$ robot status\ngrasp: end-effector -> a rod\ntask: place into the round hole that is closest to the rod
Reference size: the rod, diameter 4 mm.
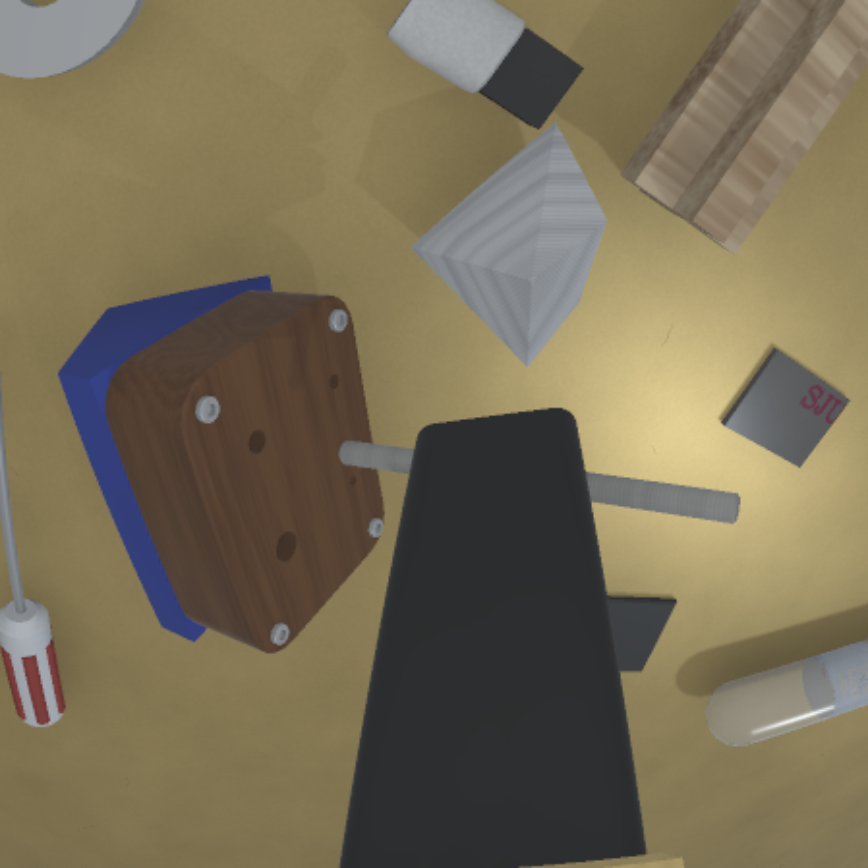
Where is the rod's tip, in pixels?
(345, 452)
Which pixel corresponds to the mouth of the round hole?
(257, 441)
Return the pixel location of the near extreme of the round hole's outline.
(249, 440)
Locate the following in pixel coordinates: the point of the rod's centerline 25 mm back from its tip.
(474, 470)
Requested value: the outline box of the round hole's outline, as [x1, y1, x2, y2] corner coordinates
[248, 429, 265, 454]
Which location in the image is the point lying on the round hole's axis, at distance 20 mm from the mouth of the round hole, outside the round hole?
(352, 462)
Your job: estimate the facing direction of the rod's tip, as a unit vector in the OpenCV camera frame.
[-0.88, -0.14, 0.45]
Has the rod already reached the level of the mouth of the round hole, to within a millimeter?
No
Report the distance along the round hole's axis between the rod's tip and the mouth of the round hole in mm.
13.5 mm
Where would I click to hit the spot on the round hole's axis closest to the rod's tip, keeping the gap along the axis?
(319, 455)
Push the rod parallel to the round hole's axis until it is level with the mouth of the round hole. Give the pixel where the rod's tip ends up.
(284, 439)
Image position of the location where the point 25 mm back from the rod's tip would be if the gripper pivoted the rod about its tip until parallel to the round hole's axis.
(479, 481)
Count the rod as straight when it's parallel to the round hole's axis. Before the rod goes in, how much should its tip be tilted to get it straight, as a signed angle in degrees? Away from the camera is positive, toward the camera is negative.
-5°
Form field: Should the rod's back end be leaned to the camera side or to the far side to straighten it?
The back end should be leaned 5° to the far side.
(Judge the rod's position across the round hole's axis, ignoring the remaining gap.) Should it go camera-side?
Yes.
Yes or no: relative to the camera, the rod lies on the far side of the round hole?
Yes
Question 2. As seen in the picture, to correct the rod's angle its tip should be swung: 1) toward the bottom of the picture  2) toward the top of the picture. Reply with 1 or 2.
2
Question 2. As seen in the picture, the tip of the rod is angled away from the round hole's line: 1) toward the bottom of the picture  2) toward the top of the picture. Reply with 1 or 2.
1
